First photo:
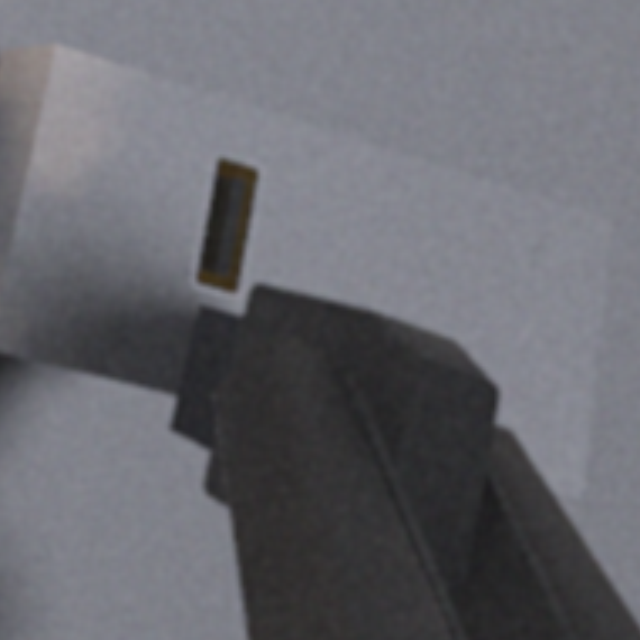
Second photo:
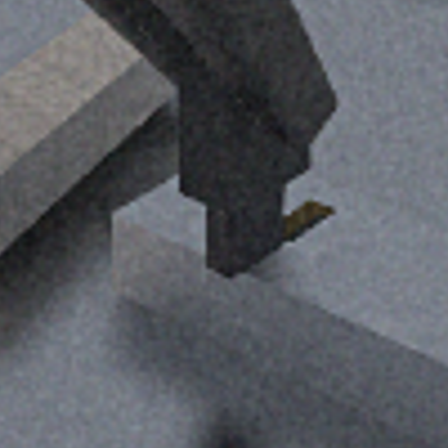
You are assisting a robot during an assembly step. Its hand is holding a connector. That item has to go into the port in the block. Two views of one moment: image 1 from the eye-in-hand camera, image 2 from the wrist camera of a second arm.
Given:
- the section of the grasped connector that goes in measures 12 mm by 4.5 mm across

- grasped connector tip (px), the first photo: (203, 372)
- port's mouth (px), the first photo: (227, 225)
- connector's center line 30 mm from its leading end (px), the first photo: (403, 453)
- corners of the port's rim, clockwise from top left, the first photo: (217, 155), (260, 168), (237, 295), (193, 283)
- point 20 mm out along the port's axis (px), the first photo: (361, 247)
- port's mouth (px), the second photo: (300, 220)
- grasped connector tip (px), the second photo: (246, 258)
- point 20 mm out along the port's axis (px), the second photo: (312, 99)
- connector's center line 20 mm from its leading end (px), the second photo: (246, 129)
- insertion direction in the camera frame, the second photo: [-0.05, 0.83, 0.55]
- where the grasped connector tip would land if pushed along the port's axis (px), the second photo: (246, 260)
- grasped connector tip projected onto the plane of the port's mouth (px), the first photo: (201, 371)
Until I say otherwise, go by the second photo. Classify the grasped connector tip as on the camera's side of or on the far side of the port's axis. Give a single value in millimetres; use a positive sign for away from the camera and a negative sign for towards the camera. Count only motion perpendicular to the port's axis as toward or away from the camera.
-11.9
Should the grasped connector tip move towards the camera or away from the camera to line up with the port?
away
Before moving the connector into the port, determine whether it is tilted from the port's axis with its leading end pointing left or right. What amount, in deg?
right, 3 deg
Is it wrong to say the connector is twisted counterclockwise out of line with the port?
Yes
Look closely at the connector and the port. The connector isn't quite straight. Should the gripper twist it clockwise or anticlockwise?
anticlockwise
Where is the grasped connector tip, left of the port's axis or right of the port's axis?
left
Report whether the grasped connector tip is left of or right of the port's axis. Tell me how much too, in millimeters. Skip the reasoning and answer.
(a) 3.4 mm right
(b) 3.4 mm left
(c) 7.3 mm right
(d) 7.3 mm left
d
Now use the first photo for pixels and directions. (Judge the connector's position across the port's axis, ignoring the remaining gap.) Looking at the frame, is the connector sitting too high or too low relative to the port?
Too low
